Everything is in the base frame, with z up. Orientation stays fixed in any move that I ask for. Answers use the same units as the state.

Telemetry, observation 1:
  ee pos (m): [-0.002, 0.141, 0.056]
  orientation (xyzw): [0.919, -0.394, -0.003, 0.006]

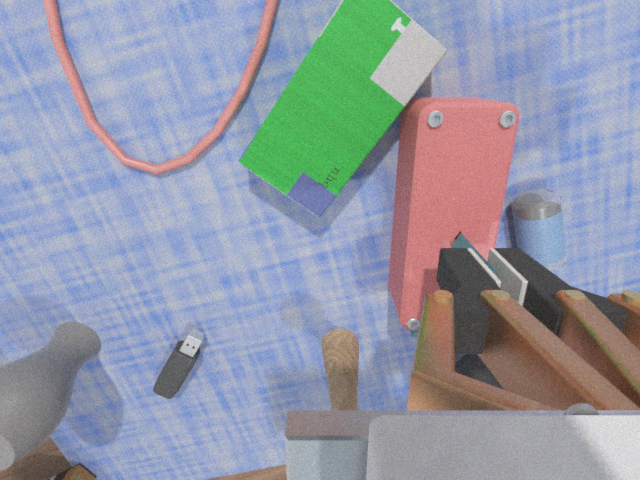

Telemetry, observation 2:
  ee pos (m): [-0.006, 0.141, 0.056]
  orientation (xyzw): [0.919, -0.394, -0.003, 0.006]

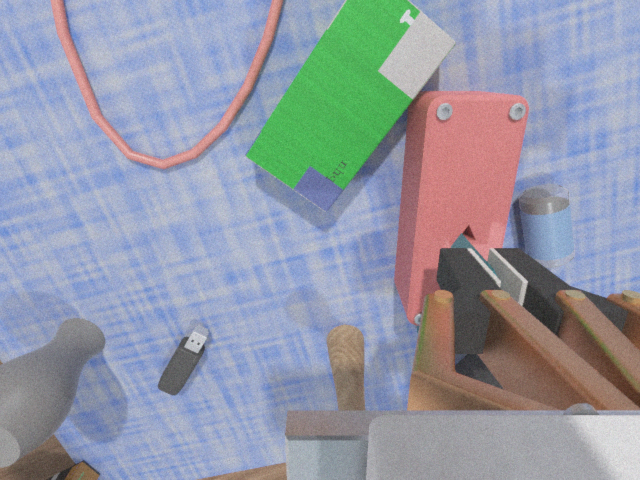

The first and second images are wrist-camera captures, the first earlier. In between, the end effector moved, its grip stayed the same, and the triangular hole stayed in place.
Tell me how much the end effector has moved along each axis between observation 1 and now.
[-0.004, 0.000, 0.000]
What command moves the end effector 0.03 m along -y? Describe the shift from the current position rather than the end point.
[0.000, -0.030, 0.000]
